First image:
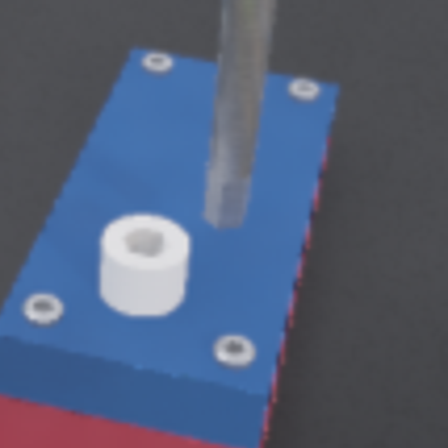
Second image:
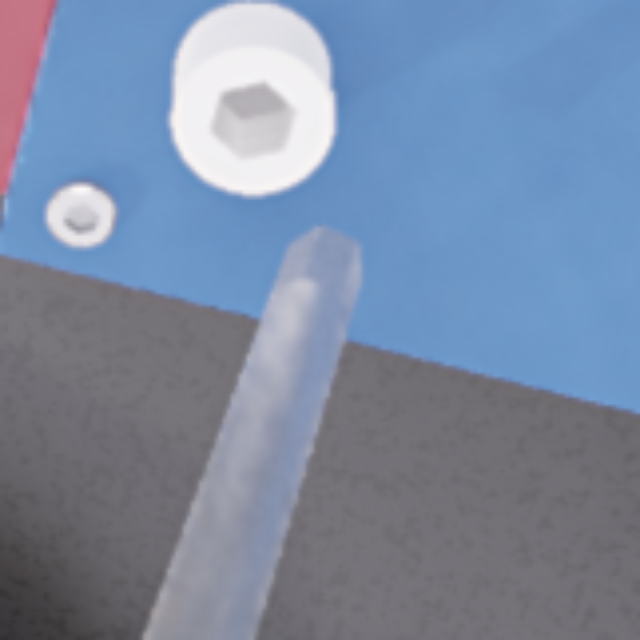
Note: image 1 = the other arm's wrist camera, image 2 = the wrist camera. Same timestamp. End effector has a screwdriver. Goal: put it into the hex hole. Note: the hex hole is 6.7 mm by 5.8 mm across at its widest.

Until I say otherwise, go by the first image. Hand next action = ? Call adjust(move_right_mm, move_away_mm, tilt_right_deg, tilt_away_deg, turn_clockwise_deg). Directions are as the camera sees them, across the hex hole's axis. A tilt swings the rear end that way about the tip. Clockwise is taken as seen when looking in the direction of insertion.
adjust(-9.9, -6.9, 2, 10, 23)
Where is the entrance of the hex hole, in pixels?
(146,242)
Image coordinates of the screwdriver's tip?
(224,216)
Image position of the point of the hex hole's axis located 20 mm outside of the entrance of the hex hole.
(159,115)
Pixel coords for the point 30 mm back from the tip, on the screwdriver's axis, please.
(244,44)
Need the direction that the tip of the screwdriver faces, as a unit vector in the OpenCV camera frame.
[-0.02, 0.67, 0.75]
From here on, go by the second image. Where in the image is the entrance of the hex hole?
(253,121)
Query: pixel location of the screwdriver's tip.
(326,259)
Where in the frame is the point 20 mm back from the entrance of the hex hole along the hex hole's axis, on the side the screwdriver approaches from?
(253,252)
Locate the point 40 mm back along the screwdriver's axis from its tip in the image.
(233,536)
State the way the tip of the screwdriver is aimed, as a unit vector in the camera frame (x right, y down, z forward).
[0.13, -0.48, 0.87]
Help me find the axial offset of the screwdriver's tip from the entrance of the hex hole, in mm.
0.6 mm
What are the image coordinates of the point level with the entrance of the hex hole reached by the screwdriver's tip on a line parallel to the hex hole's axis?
(326,255)
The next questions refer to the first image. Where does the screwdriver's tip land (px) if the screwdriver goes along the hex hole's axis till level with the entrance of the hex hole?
(224,220)
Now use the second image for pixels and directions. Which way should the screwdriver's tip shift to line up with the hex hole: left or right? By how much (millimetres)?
Left, 5.0 mm
